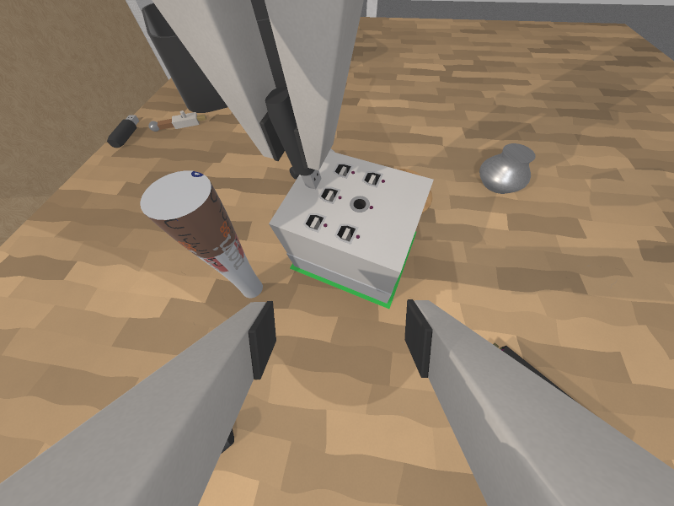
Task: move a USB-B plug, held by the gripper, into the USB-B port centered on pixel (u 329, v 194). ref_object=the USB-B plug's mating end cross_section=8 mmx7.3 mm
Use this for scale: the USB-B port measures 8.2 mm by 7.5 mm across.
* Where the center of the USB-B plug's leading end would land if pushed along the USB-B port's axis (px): (313, 184)
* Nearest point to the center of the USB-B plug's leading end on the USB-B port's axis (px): (328, 192)

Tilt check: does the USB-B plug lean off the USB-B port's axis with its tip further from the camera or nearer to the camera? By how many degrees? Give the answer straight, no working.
4 degrees nearer

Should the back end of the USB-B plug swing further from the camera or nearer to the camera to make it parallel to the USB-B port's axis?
Nearer
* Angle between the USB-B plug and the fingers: 8 degrees
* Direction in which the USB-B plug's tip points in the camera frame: [0.19, 0.46, 0.87]

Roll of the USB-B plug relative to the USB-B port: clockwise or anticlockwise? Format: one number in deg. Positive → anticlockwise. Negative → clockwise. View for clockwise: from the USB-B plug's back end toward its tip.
2

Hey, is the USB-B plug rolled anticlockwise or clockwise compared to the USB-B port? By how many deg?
2 degrees anticlockwise
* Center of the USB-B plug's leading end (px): (313, 183)
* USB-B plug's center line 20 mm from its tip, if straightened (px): (306, 155)

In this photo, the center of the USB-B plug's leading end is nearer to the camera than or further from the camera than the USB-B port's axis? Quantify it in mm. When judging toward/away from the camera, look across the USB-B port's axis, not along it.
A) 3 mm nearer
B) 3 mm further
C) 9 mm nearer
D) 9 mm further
D

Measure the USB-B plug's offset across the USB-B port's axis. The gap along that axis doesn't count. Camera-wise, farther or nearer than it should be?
Farther

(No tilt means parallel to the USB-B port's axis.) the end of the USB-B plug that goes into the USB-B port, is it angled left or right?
right

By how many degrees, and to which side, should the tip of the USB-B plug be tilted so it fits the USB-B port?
6° to the left
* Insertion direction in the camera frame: [0.07, 0.42, 0.91]

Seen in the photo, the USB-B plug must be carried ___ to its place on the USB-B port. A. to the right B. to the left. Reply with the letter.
A

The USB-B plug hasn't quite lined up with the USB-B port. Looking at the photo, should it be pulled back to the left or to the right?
It should be pulled back to the right.
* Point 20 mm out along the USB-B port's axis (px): (324, 168)
